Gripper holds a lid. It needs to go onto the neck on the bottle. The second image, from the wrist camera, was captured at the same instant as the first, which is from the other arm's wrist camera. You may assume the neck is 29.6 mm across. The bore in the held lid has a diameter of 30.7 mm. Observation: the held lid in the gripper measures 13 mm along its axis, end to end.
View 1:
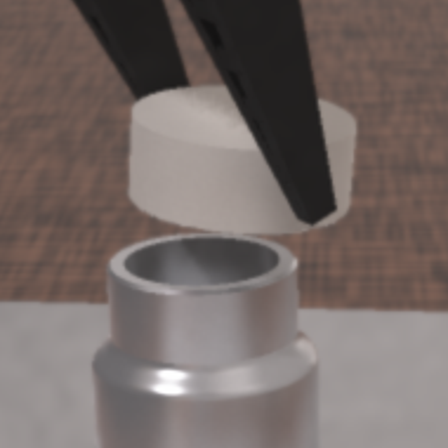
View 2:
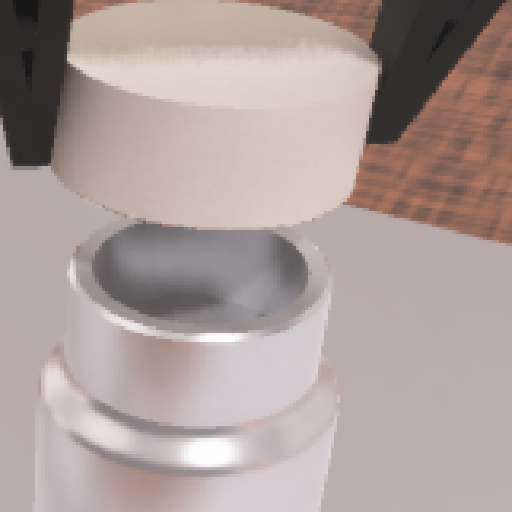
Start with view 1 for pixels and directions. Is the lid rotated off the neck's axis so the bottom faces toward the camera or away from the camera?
Away
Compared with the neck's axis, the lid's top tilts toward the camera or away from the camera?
Toward
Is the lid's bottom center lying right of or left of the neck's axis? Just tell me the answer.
Right
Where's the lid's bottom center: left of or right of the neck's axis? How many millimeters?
Right, 6.1 mm
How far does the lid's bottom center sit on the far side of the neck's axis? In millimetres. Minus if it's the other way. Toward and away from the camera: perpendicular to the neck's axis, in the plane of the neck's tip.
+2.8
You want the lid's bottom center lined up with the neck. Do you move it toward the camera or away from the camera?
Toward
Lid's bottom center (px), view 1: (239, 198)
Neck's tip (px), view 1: (201, 260)
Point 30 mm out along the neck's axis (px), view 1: (194, 68)
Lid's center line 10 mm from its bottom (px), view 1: (242, 136)
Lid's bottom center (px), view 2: (198, 166)
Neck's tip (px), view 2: (199, 267)
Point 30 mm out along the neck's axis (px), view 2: (229, 0)
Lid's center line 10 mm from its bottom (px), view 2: (212, 77)
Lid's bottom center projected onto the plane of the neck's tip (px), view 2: (191, 237)
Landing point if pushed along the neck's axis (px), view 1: (240, 253)
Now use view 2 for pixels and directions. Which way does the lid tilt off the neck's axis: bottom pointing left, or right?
Left
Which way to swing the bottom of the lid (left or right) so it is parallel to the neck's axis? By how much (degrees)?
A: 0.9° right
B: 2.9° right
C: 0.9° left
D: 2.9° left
B
